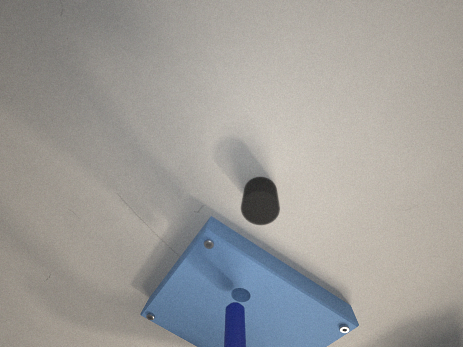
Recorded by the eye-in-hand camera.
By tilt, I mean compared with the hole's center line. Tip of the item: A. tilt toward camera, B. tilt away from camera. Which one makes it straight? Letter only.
B
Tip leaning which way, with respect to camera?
Toward the camera.
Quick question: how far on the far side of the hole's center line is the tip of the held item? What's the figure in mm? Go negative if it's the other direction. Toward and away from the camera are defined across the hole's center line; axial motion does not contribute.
1
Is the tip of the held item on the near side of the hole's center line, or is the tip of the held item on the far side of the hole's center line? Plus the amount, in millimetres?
1 mm to the far side
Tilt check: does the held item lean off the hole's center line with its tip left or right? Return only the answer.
Left
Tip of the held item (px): (235, 306)
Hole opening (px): (240, 295)
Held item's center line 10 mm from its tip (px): (235, 328)
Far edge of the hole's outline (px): (239, 302)
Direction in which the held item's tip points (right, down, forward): [0.00, -0.44, 0.90]
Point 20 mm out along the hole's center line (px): (236, 336)
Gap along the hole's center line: 6 mm
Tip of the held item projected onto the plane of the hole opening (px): (236, 295)
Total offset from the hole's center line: 2 mm
